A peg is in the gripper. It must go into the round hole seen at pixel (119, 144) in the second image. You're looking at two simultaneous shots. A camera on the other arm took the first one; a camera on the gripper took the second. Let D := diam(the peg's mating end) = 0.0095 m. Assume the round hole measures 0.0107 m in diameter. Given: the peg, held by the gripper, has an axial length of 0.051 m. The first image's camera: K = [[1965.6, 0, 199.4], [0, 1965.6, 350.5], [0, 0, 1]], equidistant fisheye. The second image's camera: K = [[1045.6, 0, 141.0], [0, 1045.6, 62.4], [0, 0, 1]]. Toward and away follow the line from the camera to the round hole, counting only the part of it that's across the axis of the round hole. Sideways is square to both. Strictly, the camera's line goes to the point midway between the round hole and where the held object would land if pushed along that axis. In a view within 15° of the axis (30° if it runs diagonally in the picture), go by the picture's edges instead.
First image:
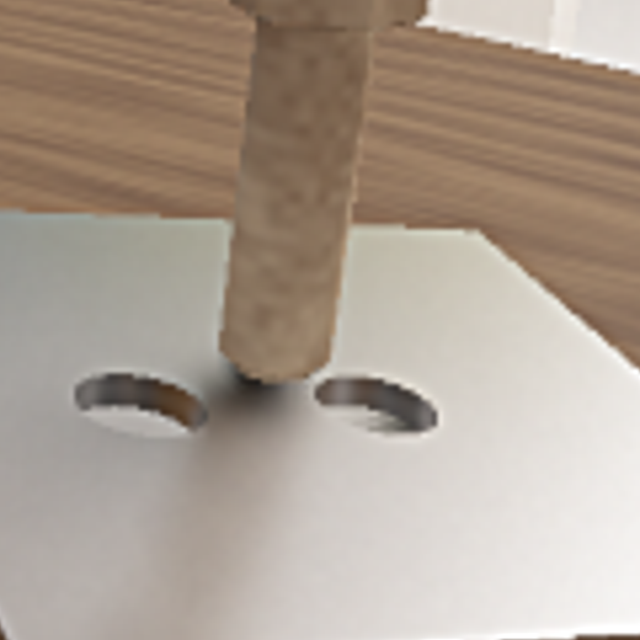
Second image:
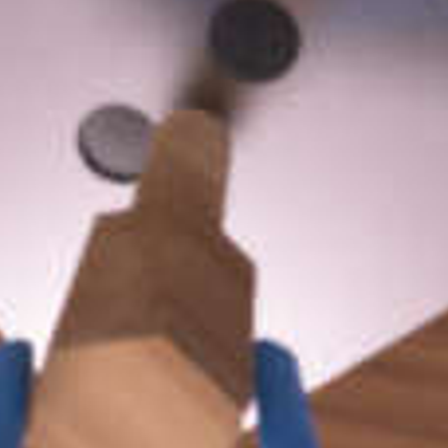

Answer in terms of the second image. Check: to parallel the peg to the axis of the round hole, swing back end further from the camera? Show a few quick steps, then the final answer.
If it were straight, the peg would be seen about 26° from end-on
It's seen about 23° from end-on
Its back end leans 26 - 23 = 3° nearer to the camera, so its tip points further from the camera
So: yes
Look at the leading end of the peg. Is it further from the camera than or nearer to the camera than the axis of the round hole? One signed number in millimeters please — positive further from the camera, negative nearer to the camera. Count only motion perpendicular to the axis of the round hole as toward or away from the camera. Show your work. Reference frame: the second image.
The second image: tip at x=192, y=142, round hole at x=119, y=144
The first image: tip at x=273, y=364, round hole at x=376, y=404
Let g be the gap along the axis, d the offset away from the second image's camera, and s the offset to the right in the second image
s ≈ 7.7 mm
In the second image it looks -4.4 mm out along the axis: 0.46 g + 0.88 d - 0.06 s = -4.4
In the first image it looks 1.1 mm out along the axis: 0.91 g + 0.34 d + 0.23 s = 1.1
Solving: g = 1.2 mm, d = -5.1 mm
So: -5.1
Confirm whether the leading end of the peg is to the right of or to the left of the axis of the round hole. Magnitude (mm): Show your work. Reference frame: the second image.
Tip at x=192, y=142, round hole at x=119, y=144
Gap along the axis ≈ 1.1 mm
Pushed straight in, it lands at x=194, y=139
Its miss has a component of 64.8 px to the right
Scale that way ≈ 8.42 px/mm
Offset = 64.8 / 8.42 = 7.7 mm
So: 7.7 mm right
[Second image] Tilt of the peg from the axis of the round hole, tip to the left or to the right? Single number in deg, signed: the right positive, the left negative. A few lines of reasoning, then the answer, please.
Tip at x=192, y=142
50 mm back along its center line: x=134, y=414
If it were straight, that would be at x=78, y=418
The difference has a component of 46.9 px to the right
At about 13.9 px/mm, that's 46.9 / 13.9 = 3.4 mm
Its back end leans asin(3.4 / 50) = 4° that way, so its tip points to the left
So: -4
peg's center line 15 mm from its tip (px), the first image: x=294, y=195
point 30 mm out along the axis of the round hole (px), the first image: x=460, y=64
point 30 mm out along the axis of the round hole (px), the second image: x=45, y=273
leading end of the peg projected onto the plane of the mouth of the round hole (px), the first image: x=270, y=377
